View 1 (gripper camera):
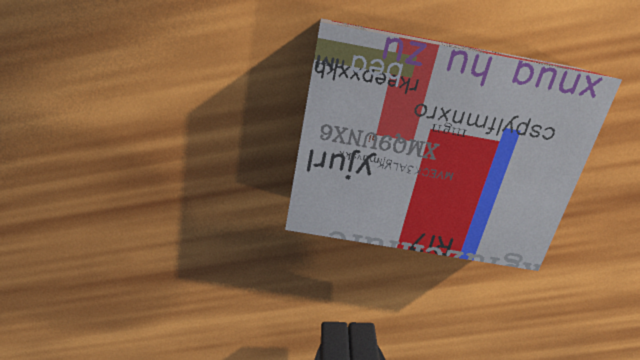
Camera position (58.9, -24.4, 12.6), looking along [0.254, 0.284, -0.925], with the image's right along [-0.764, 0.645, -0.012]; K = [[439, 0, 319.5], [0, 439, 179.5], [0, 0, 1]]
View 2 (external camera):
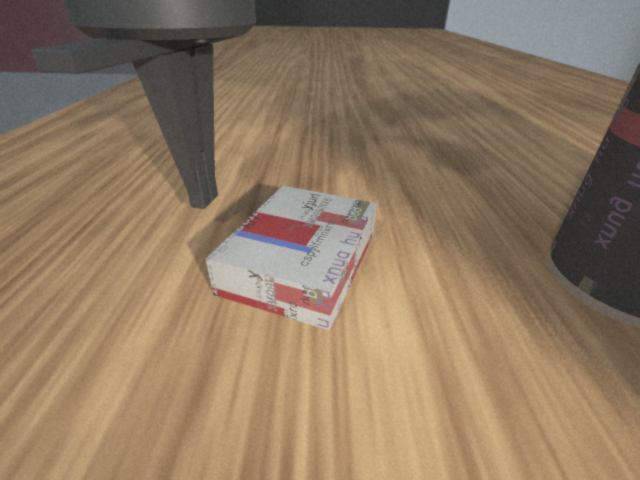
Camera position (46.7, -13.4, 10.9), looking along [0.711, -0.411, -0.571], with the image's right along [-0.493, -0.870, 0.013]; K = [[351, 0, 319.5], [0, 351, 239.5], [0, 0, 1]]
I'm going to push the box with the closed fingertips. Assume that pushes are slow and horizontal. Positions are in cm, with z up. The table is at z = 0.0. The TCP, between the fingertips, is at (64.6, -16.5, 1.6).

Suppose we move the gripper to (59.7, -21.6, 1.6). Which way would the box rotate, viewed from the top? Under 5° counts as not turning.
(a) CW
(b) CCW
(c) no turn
a
